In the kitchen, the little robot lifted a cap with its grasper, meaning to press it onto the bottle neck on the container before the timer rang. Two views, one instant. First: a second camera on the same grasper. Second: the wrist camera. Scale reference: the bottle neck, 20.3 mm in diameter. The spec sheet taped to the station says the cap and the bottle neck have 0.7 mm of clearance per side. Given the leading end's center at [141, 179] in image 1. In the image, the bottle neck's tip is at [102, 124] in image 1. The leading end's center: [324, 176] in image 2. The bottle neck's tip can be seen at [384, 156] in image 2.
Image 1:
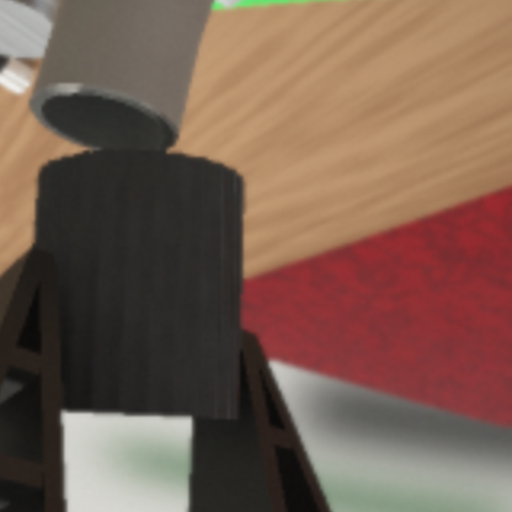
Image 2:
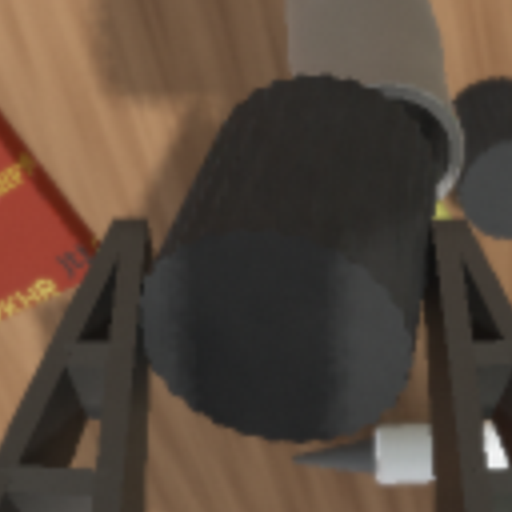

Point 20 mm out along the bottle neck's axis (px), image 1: [64, 267]
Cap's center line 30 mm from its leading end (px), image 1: [130, 406]
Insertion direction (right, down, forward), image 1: [0.23, -0.93, 0.29]
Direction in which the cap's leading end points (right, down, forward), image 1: [0.05, -0.98, 0.21]
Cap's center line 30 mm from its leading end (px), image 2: [273, 338]
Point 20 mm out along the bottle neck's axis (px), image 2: [401, 249]
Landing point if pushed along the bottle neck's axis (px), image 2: [322, 156]
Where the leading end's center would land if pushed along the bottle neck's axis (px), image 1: [148, 147]

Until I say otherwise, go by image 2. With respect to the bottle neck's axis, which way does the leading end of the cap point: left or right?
Right

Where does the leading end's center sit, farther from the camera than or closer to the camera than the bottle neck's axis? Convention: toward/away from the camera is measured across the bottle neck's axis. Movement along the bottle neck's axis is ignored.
Closer

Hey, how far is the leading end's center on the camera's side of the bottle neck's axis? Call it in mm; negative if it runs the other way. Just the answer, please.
+1.3

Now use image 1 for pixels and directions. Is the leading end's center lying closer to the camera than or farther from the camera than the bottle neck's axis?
Farther

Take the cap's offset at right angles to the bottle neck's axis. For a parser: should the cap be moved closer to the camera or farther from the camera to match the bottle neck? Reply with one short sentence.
It should be moved closer to the camera.

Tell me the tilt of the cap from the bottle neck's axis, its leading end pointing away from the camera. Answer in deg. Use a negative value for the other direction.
-4.4
